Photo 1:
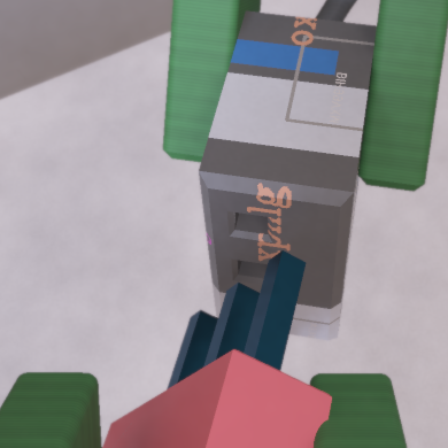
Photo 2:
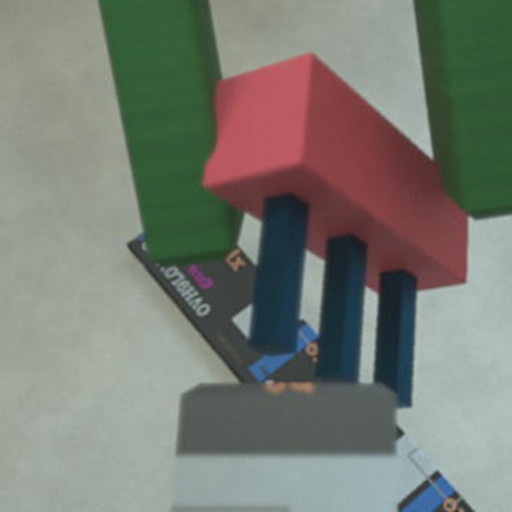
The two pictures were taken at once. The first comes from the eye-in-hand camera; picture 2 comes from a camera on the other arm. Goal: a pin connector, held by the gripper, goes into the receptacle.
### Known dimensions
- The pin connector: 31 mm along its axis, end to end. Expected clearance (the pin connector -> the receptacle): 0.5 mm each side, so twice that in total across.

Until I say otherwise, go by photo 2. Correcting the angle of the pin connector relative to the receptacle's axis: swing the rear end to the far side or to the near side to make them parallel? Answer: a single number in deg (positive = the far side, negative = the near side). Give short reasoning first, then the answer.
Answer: Leading end at [336, 380]
30 mm back along its center line: [354, 144]
If it were straight, that would be at [341, 144]
The difference has a component of 0.4 px to the near side
At about 3.92 px/mm, that's 0.4 / 3.92 = 0.1 mm
Its rear end leans asin(0.1 / 30) = 0° that way
=> 0

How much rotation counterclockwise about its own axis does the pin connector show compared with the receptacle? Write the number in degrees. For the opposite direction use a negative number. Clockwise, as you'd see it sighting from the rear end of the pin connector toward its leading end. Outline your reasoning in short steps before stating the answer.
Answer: Across its leading end, its midline runs from [323, 381] to [350, 378]
Matched to the receptacle, that would run from [320, 379] to [352, 380]
So it's rolled about 31° clockwise
=> -31

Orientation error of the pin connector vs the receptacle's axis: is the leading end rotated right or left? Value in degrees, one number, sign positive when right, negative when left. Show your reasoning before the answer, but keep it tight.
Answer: Leading end at [336, 380]
30 mm back along its center line: [354, 144]
If it were straight, that would be at [341, 144]
The difference has a component of 12.8 px right
At about 8.08 px/mm, that's 12.8 / 8.08 = 1.6 mm
Its rear end leans asin(1.6 / 30) = 3° that way, so its leading end points left
=> -3

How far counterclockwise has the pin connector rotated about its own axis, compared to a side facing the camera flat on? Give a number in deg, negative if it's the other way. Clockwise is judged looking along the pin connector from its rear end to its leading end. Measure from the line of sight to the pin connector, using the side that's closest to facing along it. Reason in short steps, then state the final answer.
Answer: Across its leading end, its midline runs from [323, 381] to [350, 378]
Square to the camera, that would run from [320, 378] to [352, 381]
So it's rolled about 35° clockwise
=> -35

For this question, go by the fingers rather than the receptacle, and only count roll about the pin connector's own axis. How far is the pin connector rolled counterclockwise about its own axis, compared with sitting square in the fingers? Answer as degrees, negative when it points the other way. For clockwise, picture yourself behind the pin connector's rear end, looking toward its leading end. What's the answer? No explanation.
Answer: -31

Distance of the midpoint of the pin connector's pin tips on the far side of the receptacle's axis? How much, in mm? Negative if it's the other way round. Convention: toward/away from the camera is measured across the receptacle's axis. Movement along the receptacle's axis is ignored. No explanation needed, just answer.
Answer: -3.1

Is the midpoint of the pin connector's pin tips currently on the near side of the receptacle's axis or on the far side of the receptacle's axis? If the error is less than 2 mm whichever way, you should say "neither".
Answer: Near side
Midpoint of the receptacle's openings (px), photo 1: [252, 273]
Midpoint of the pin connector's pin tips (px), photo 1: [243, 291]
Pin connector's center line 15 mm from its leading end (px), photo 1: [214, 394]
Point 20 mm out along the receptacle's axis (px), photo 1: [223, 406]
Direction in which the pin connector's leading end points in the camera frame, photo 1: [0.22, -0.73, 0.64]
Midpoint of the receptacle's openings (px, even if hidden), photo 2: [335, 429]
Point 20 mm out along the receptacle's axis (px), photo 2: [338, 265]
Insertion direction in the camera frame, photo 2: [0.00, 0.92, -0.39]
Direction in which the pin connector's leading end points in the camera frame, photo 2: [-0.05, 0.92, -0.39]
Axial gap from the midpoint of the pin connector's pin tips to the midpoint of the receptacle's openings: 4.9 mm
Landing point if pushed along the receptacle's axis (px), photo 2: [335, 423]
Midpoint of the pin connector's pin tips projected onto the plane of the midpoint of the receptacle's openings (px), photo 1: [250, 261]
